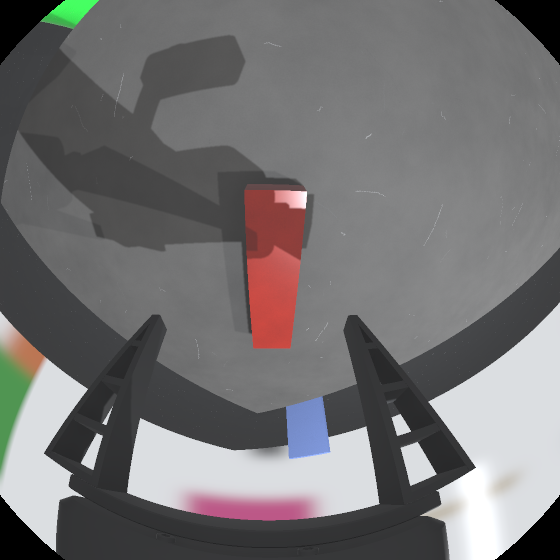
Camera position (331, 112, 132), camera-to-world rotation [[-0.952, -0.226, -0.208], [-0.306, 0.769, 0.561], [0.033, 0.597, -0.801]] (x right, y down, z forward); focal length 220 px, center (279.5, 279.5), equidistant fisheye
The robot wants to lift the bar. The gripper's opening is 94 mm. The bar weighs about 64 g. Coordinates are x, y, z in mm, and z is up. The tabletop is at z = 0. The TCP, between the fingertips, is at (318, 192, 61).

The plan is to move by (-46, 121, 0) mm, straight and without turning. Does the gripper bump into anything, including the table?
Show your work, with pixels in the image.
Path of the gripper's tip: (251, 325) to (272, 412)
Height above the table: 61 mm to 61 mm
Nothing is in the way.
Answer: No
